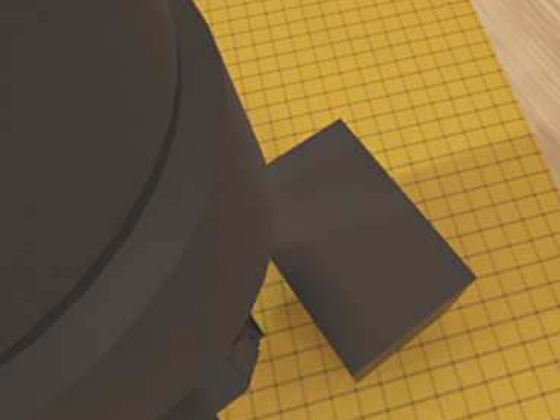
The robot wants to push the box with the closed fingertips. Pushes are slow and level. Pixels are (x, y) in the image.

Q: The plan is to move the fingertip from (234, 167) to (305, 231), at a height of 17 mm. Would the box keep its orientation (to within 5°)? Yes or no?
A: Yes
